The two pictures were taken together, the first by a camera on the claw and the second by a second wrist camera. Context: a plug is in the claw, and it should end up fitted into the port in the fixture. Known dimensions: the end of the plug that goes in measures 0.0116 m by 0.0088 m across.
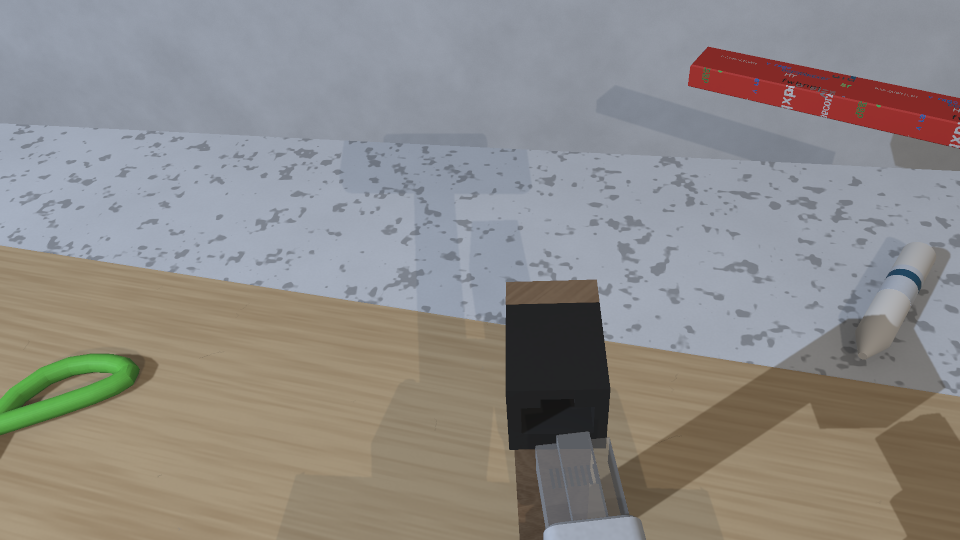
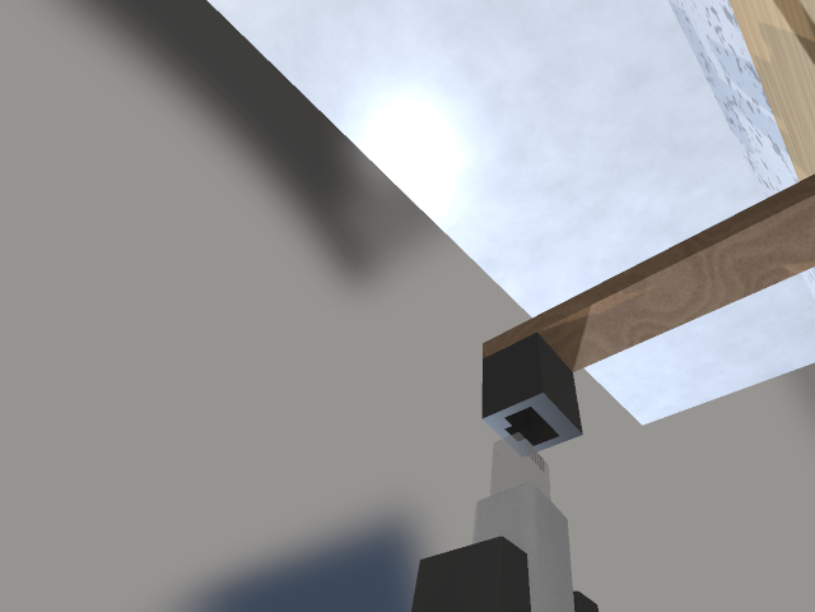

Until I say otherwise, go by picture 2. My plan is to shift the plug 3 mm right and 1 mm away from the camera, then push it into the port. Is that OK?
No. Tilt the plug's tail end 2° right and 6° away from the camera, pivoting on its tip. Then make that move, and slide it straight in.
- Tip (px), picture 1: (571, 452)
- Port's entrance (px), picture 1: (557, 420)
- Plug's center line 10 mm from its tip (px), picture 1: (583, 510)
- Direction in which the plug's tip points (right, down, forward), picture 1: [-0.09, -0.68, 0.73]
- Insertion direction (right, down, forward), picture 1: [0.03, -0.67, 0.74]
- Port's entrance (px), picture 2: (532, 426)
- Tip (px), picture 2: (521, 453)
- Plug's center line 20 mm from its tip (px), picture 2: (520, 533)
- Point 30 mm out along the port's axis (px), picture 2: (541, 553)
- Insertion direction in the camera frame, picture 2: [0.11, -0.62, 0.77]
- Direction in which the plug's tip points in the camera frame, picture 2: [0.17, -0.54, 0.83]
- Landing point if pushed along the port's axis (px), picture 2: (519, 425)
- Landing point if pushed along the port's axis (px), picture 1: (569, 413)
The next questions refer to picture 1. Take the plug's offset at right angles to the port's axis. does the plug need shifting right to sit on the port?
no
